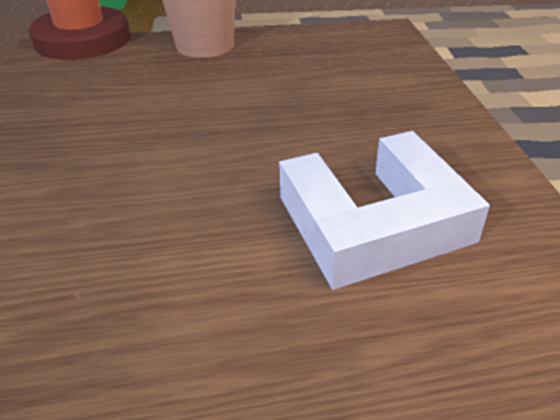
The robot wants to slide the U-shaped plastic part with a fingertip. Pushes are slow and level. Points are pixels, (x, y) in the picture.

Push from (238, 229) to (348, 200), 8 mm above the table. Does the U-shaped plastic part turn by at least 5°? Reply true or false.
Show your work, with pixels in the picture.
In the picture, it goes mostly right.
The center of mass is at (382, 207). Projected to the push's height, it's at (381, 215).
The push's line passes above the center of mass.
Pushing right, above the center of mass, turns it clockwise.
Answer: true
